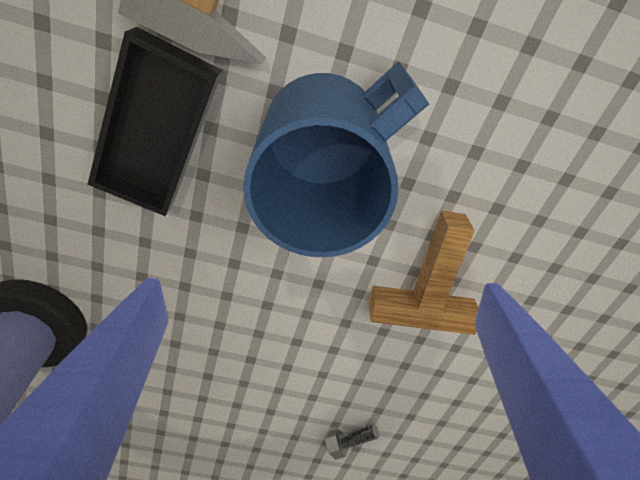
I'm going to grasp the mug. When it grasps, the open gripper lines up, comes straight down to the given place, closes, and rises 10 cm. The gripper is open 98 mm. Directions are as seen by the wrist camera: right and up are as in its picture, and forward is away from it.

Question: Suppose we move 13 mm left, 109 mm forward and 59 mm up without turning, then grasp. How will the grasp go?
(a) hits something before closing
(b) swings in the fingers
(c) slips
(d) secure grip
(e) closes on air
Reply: a

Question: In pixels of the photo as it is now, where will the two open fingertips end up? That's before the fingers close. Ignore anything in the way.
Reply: (209, 166) and (385, 168)

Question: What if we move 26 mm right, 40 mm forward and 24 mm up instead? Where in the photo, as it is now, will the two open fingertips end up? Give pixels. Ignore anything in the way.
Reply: (262, 224) and (507, 228)

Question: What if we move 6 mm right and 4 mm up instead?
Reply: (183, 287) and (499, 292)

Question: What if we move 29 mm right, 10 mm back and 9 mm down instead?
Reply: (253, 333) and (594, 338)

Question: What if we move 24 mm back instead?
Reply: (132, 311) and (512, 316)
